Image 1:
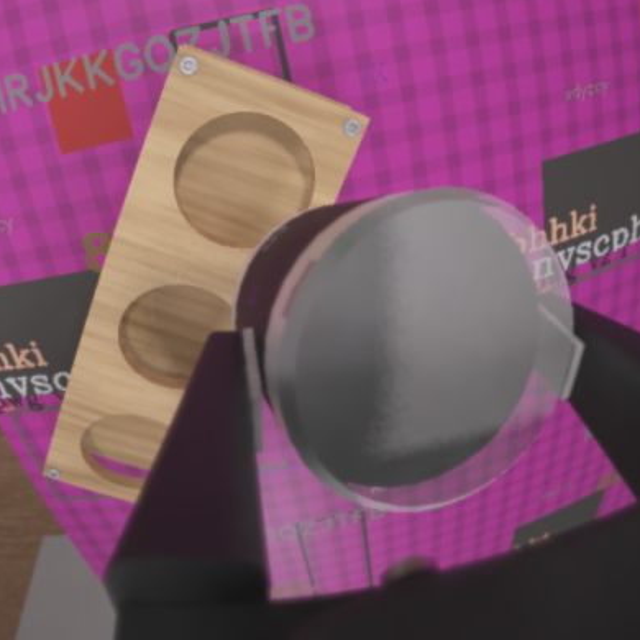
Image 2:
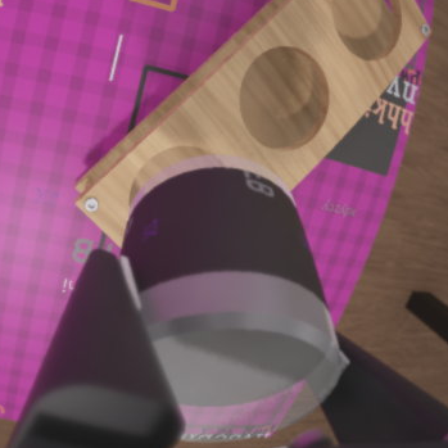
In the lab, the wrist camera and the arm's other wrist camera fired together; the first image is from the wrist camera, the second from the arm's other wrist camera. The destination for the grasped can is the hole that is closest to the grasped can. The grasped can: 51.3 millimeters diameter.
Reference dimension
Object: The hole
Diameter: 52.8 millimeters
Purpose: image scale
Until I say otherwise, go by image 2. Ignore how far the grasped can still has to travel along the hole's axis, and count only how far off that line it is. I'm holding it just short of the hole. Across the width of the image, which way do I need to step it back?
To the right.
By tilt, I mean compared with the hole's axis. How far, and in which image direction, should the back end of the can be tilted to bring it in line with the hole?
13° to the right
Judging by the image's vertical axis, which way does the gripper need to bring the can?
Down
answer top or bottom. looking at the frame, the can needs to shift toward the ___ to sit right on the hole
bottom
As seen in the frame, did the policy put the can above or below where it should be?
Above
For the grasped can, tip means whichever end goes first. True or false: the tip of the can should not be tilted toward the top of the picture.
True
